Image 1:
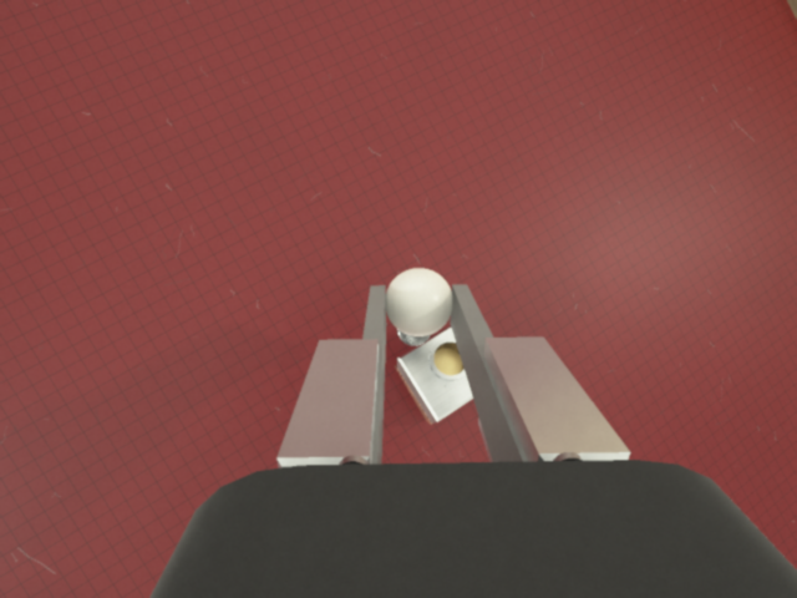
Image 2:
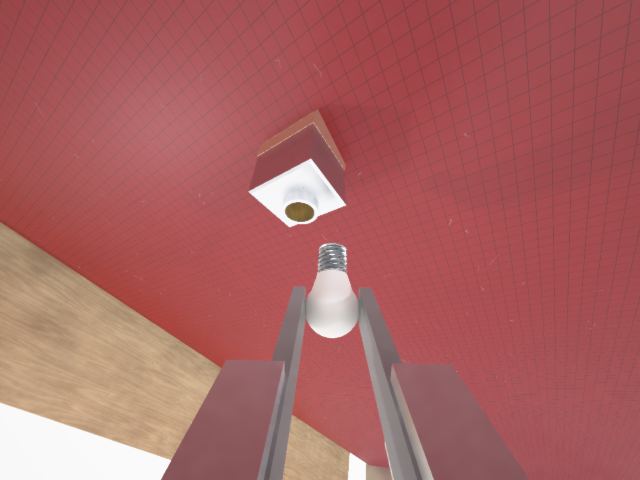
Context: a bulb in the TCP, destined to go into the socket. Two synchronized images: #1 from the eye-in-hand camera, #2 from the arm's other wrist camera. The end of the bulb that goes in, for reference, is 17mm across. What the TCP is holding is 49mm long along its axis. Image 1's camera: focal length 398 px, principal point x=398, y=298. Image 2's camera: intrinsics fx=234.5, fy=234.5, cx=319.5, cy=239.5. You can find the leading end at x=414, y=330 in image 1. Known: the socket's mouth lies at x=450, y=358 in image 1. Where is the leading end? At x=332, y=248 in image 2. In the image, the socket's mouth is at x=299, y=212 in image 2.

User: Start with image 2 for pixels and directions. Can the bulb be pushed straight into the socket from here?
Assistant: Not yet. Tilt the bulb's back end 6° toward the viewer, pivoting on its leading end. Shift the bulb 20.6 mm to the left and 9.9 mm toward the viewer. Then push it straight in.
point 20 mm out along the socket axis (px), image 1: x=455, y=351
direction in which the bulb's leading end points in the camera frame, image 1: [-0.02, 0.41, 0.91]
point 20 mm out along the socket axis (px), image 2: x=297, y=239
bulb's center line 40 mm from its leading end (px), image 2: x=331, y=317
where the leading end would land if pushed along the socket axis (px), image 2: x=332, y=224
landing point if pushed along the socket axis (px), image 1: x=412, y=338
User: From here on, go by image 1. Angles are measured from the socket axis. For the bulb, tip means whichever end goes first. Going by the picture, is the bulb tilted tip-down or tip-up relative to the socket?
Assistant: tip-down
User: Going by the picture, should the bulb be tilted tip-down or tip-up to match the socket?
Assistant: tip-up
